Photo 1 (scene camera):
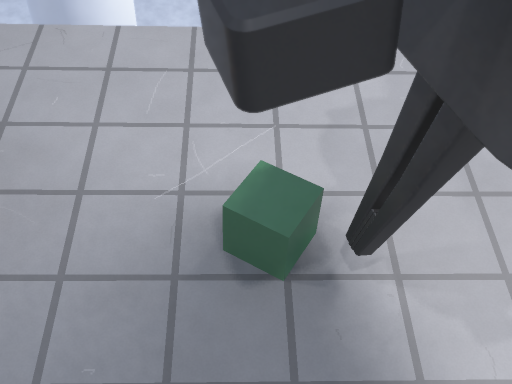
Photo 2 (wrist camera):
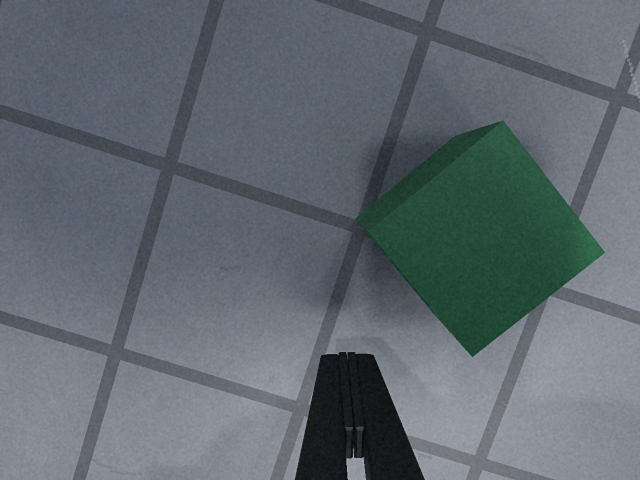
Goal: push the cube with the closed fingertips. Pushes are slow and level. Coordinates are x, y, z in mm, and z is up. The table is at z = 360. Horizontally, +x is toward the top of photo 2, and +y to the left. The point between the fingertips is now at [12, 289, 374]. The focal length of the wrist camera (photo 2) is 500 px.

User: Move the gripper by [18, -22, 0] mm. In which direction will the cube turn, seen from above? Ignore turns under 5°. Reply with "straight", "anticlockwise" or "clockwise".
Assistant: anticlockwise

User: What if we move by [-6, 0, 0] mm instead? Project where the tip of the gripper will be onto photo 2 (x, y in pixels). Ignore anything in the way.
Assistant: [346, 395]

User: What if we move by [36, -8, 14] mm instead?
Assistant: [402, 175]
